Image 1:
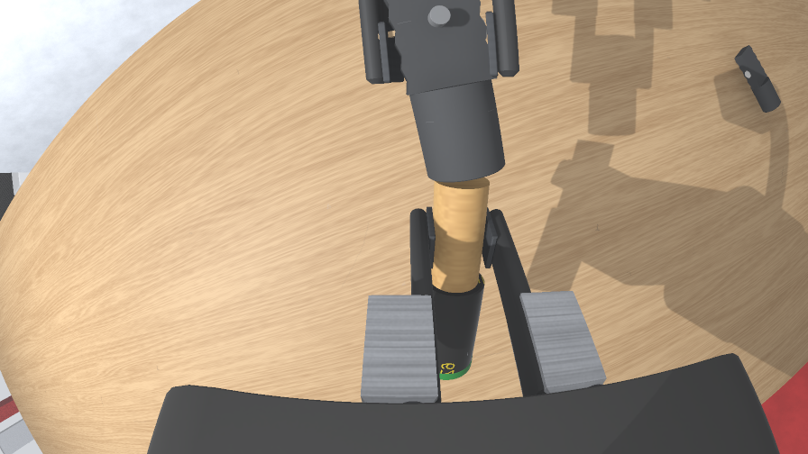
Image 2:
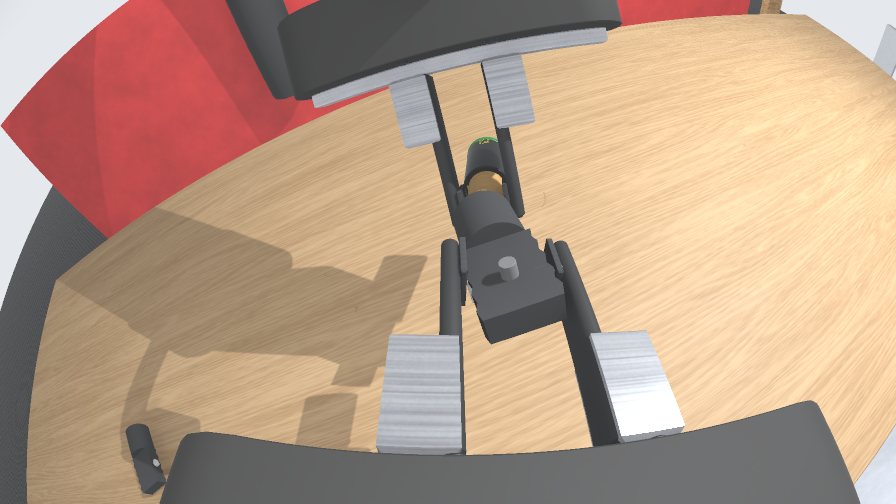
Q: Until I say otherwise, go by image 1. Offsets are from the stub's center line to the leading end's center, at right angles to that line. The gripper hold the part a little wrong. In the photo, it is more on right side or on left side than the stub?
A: Right side
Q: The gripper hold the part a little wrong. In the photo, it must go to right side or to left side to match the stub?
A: Left side
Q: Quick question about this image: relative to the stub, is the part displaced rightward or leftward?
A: It's displaced rightward.
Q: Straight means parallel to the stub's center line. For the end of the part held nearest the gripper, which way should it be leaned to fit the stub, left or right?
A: right
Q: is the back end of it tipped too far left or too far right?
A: left
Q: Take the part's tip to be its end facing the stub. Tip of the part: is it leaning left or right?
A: Right.
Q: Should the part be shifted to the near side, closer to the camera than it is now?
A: No
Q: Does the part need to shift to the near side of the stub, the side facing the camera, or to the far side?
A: far
